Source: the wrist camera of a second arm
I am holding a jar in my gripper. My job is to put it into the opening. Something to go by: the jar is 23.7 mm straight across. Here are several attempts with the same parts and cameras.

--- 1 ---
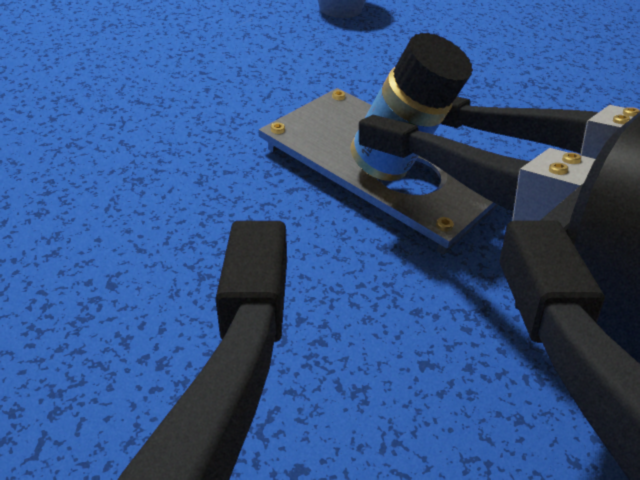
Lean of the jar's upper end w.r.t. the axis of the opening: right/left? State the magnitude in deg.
17.6 degrees right
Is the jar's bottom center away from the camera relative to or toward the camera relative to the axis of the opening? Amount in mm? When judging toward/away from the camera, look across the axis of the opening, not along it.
3 mm toward
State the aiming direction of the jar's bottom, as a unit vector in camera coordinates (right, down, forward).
[-0.34, 0.57, 0.75]

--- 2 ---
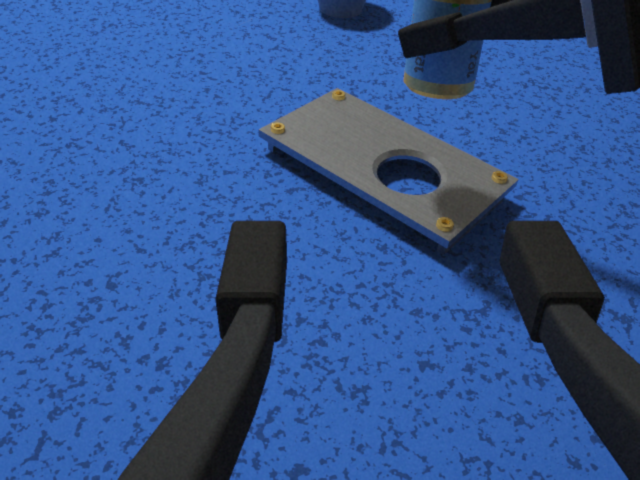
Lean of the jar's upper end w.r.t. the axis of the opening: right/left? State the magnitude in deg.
2.8 degrees left
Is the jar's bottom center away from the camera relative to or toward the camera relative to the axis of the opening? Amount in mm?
2 mm toward
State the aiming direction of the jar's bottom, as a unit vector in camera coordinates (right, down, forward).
[-0.06, 0.85, 0.53]

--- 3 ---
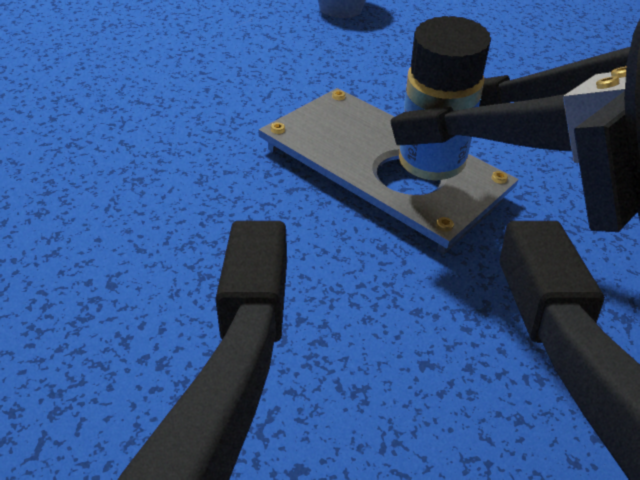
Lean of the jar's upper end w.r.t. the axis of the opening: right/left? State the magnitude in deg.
3.1 degrees left
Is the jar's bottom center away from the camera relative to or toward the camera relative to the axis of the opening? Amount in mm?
10 mm toward
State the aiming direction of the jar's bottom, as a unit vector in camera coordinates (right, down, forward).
[0.02, 0.66, 0.75]

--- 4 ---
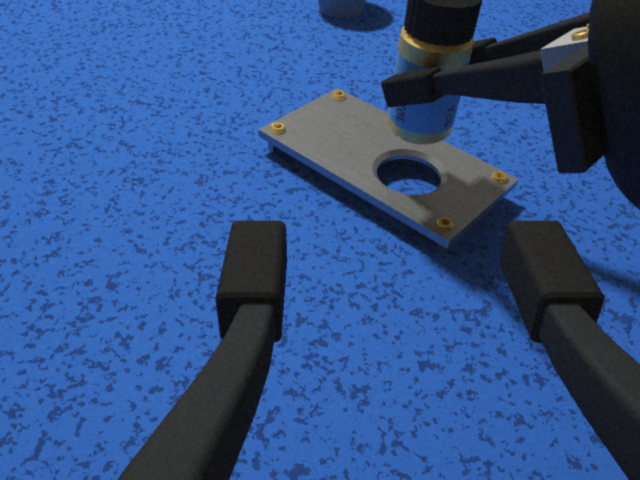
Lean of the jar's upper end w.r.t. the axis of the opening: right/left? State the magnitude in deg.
0.0 degrees
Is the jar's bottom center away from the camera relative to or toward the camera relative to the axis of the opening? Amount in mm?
0 mm
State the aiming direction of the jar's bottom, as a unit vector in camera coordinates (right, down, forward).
[-0.06, 0.72, 0.69]

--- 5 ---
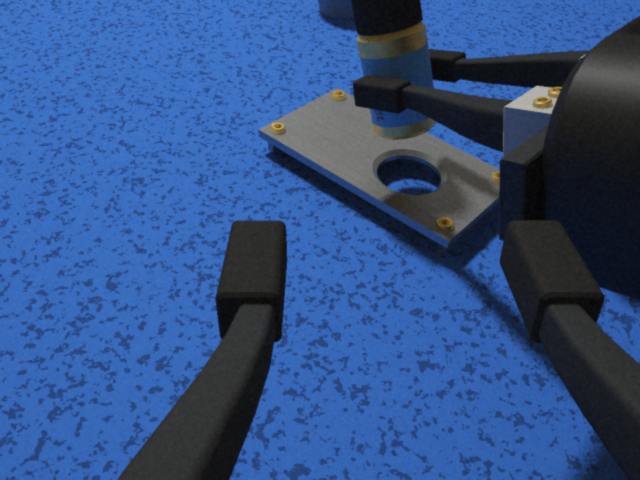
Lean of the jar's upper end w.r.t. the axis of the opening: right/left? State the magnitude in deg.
18.8 degrees left
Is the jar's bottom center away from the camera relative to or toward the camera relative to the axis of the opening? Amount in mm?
3 mm away
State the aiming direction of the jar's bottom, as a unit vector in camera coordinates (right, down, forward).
[0.22, 0.85, 0.48]

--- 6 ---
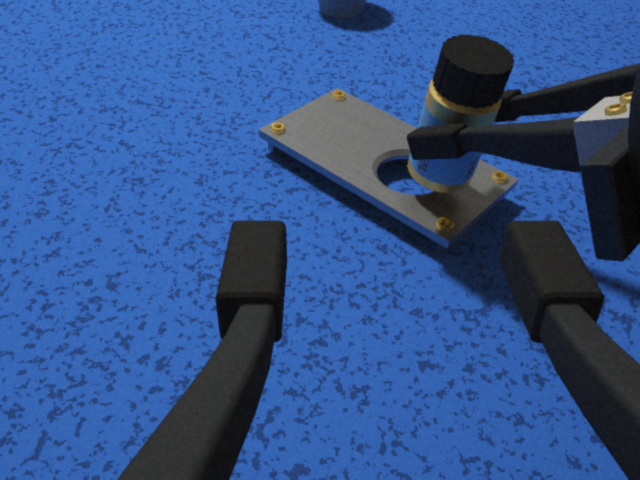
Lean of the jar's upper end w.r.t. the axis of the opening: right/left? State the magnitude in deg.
3.3 degrees right
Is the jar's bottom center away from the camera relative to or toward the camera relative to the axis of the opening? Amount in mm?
7 mm toward
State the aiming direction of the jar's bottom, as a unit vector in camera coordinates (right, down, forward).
[-0.10, 0.67, 0.74]

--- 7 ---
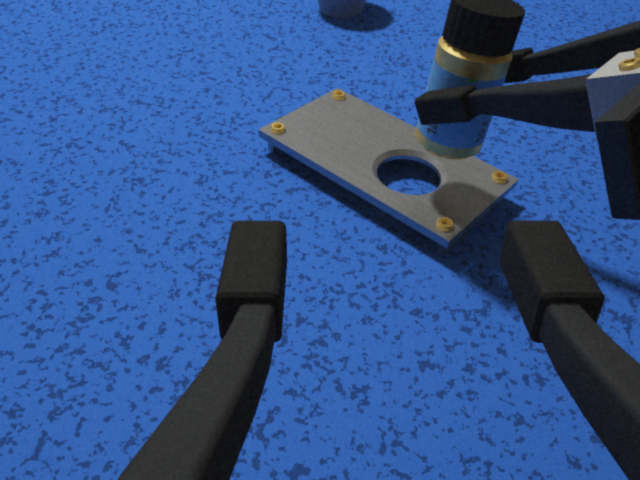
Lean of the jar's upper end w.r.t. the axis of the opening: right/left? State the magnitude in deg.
2.5 degrees right
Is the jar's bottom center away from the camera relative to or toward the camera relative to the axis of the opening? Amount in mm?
6 mm toward
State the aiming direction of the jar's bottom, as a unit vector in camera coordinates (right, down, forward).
[-0.13, 0.77, 0.63]

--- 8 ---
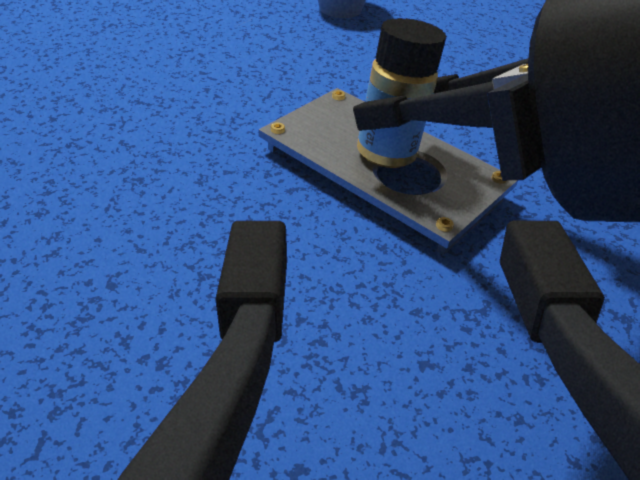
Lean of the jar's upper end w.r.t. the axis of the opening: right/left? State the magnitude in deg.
2.8 degrees right
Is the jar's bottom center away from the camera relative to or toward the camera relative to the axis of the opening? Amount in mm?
7 mm away
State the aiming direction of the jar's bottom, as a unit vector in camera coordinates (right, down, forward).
[-0.13, 0.77, 0.63]
